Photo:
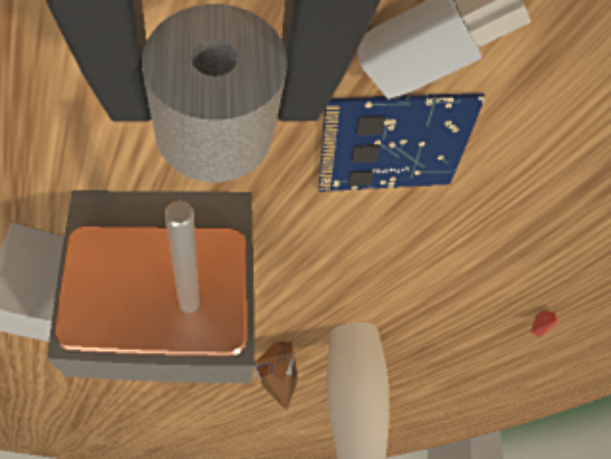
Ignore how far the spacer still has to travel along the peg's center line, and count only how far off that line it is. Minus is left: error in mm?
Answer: 8 mm
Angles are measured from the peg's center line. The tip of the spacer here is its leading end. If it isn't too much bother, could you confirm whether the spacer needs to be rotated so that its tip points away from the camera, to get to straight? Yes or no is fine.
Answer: No
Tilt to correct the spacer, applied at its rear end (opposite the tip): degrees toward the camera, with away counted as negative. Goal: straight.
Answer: -9°
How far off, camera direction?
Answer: 2 mm too far from the camera.
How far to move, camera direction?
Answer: 2 mm toward the camera.
